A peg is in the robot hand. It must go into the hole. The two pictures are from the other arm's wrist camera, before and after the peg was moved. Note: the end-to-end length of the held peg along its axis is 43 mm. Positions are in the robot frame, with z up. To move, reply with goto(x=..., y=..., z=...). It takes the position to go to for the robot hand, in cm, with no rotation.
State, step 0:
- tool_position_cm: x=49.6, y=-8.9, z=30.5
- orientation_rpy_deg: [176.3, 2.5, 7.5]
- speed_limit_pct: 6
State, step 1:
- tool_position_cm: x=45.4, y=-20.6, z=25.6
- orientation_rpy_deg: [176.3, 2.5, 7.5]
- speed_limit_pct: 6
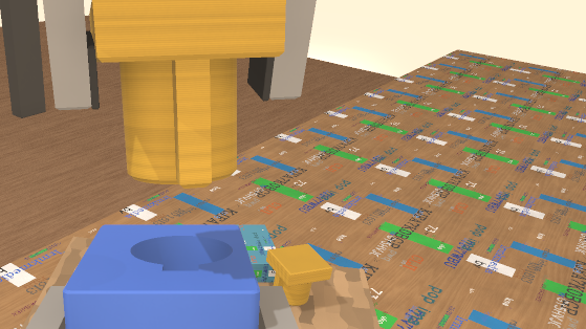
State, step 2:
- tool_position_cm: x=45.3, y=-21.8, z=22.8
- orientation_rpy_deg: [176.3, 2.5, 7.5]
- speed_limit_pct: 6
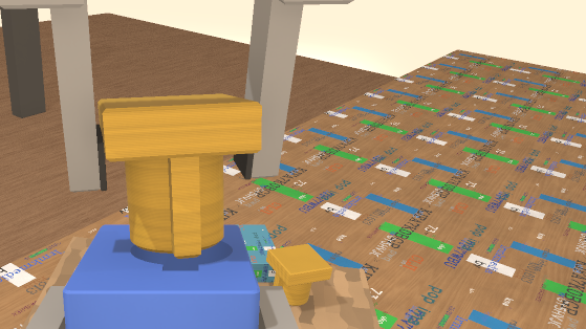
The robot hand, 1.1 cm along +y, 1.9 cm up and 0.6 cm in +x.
goto(x=45.9, y=-20.7, z=24.7)
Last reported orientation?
[176.3, 2.5, 7.5]
